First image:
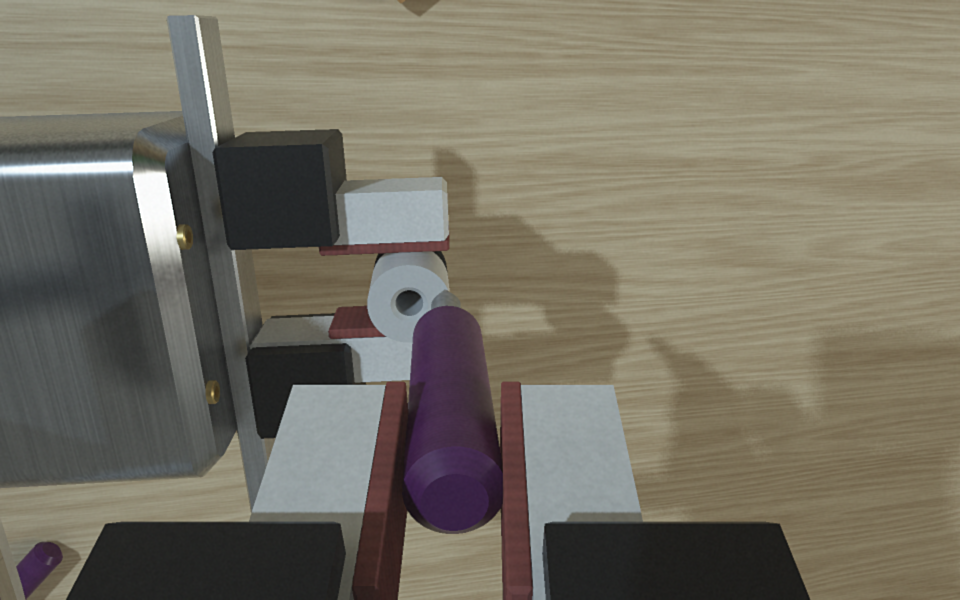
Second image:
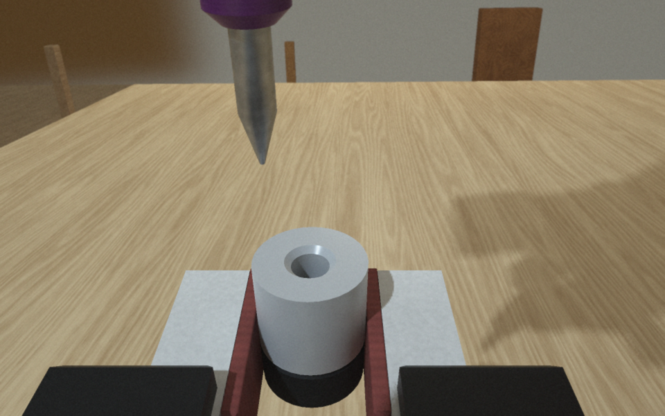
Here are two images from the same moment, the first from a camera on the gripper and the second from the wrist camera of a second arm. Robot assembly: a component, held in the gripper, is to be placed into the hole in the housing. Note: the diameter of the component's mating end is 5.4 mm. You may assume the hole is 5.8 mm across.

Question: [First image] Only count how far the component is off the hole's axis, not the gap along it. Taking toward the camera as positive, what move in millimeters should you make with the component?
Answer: -7.3 mm

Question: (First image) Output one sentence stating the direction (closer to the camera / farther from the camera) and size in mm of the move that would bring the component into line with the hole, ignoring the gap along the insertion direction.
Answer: Move it 7.3 mm farther from the camera.

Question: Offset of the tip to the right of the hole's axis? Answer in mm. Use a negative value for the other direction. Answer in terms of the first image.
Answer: 7.2

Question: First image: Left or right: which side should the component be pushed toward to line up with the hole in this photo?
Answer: left

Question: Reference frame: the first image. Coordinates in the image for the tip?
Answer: (445, 291)

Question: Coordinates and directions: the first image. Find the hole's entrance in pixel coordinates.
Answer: (409, 304)

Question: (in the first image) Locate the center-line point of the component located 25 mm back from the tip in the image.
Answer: (447, 345)

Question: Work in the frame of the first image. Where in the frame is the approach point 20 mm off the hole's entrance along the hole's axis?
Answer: (407, 343)

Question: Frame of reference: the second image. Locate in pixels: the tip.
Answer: (262, 163)

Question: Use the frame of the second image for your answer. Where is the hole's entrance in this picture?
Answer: (310, 260)

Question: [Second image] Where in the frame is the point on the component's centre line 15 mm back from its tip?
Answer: (252, 62)

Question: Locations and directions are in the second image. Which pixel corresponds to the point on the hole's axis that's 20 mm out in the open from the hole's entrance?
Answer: (305, 137)

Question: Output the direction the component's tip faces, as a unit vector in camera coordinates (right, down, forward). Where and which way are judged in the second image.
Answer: [0.00, 0.83, 0.56]

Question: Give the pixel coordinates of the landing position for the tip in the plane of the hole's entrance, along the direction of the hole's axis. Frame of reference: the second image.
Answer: (268, 231)

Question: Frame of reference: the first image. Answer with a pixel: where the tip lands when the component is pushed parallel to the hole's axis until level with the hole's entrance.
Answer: (443, 270)

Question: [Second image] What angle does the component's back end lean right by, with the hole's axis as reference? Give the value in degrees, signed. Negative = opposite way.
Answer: 0
